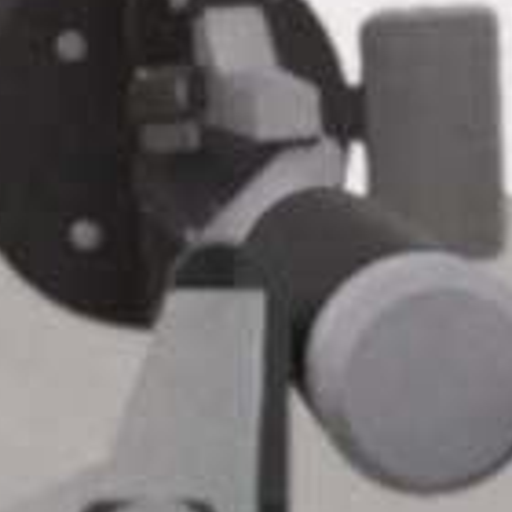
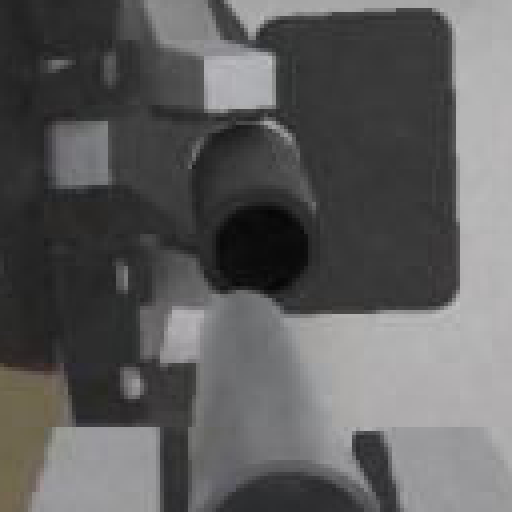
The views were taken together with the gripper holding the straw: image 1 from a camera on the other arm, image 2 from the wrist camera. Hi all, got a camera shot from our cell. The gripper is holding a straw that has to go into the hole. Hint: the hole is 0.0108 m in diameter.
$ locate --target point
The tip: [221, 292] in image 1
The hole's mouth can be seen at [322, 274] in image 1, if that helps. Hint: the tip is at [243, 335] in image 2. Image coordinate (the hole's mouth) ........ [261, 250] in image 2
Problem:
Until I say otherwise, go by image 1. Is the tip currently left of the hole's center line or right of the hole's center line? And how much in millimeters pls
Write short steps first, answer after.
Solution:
Tip at [221, 292], hole at [322, 274]
Gap along the axis ≈ 7.3 mm
Pushed straight in, it lands at [233, 310]
Its miss has a component of 89.1 px left
Scale that way ≈ 12.28 px/mm
Offset = 89.1 / 12.28 = 7.3 mm
=> 7.3 mm left

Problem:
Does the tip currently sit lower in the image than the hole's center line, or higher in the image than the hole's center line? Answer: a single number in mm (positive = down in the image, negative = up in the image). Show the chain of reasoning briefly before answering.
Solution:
Tip at [221, 292], hole at [322, 274]
Gap along the axis ≈ 7.3 mm
Pushed straight in, it lands at [233, 310]
Its miss has a component of 33.1 px down in the image
Scale that way ≈ 12.23 px/mm
Offset = 33.1 / 12.23 = 2.7 mm
=> +2.7

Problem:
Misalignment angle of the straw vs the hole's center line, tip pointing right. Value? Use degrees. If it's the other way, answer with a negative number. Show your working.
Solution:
Tip at [221, 292]
50 mm back along its center line: [274, 218]
If it were straight, that would be at [164, 209]
The difference has a component of 108.3 px right
At about 8.73 px/mm, that's 108.3 / 8.73 = 12.4 mm
Its back end leans asin(12.4 / 50) = 14° that way, so its tip points left
=> -14

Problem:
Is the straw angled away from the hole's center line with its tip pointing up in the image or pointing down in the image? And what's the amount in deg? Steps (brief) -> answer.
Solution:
Tip at [221, 292]
50 mm back along its center line: [274, 218]
If it were straight, that would be at [164, 209]
The difference has a component of 9.9 px down in the image
At about 8.7 px/mm, that's 9.9 / 8.7 = 1.1 mm
Its back end leans asin(1.1 / 50) = 1° that way, so its tip points up in the image
=> 1 degree up

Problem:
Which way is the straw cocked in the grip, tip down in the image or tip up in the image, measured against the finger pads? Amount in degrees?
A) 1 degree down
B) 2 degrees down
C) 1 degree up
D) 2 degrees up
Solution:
D

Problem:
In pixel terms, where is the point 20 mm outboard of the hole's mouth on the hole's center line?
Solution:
[281, 235]

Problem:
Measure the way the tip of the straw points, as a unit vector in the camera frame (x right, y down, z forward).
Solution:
[-0.08, 0.10, -0.99]

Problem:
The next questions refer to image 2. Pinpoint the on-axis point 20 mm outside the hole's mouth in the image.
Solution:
[274, 307]

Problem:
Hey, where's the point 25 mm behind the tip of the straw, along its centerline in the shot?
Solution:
[248, 359]

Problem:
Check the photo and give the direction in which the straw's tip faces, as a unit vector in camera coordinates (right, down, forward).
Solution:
[0.05, -0.07, 1.00]

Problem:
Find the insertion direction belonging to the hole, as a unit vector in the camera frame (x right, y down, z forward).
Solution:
[0.02, -0.31, 0.95]

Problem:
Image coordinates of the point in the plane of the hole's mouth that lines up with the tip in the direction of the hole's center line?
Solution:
[239, 313]

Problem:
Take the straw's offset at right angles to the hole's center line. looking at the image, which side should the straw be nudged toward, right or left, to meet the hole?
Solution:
right
